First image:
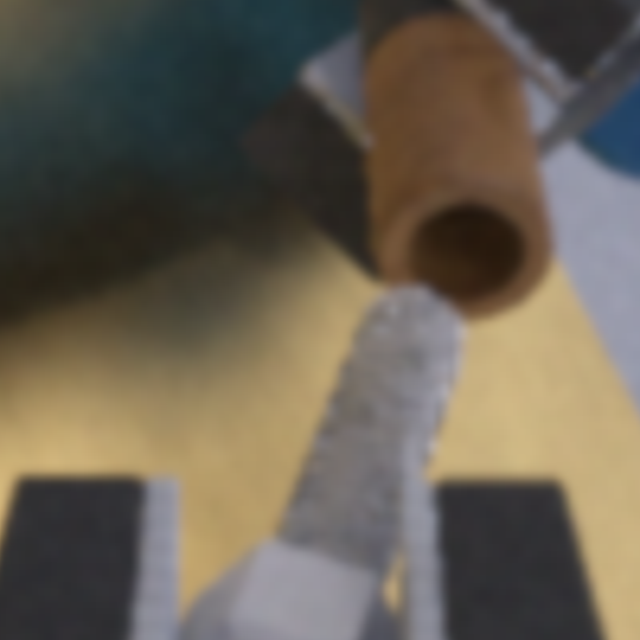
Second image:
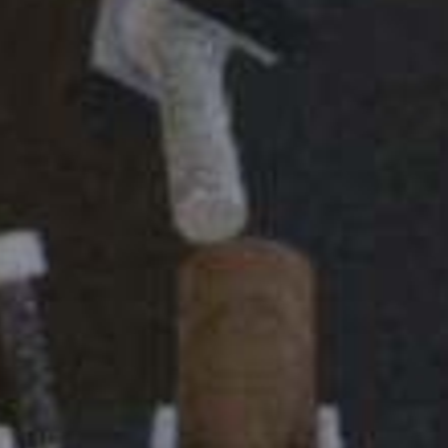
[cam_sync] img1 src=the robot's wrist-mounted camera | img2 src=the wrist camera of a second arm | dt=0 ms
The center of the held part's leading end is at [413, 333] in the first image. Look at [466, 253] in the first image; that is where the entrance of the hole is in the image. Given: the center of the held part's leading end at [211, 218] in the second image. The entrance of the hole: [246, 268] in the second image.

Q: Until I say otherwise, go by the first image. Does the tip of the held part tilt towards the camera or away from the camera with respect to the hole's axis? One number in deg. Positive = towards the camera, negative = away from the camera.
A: -5
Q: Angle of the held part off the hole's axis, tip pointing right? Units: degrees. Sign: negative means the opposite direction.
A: +15
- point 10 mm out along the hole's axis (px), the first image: [478, 339]
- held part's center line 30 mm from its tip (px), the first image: [310, 620]
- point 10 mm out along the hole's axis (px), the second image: [246, 186]
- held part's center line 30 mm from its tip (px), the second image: [183, 47]
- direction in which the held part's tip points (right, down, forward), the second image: [0.13, 0.53, -0.83]
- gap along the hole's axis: 7.5 mm
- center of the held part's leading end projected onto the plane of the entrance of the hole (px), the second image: [209, 281]
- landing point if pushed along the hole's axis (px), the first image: [407, 269]
